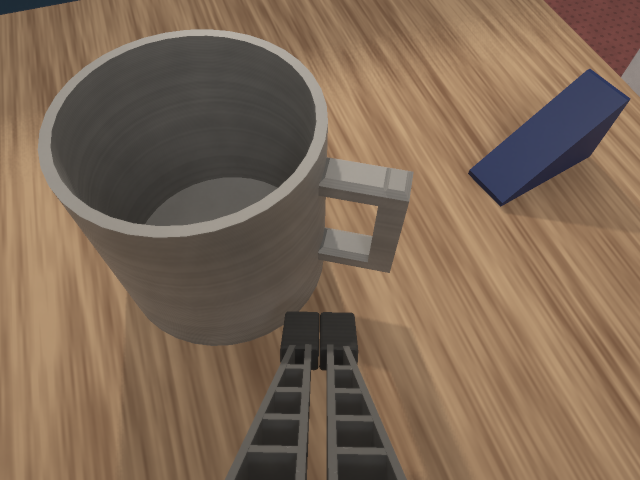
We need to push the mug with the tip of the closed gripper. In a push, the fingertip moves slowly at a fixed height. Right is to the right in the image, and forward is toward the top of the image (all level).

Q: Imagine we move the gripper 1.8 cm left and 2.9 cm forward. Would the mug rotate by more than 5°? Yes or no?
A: No

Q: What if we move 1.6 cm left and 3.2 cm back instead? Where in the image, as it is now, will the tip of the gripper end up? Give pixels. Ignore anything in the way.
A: (264, 425)

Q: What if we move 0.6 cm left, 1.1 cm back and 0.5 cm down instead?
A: (300, 359)

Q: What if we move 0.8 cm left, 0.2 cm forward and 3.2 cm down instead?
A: (298, 350)
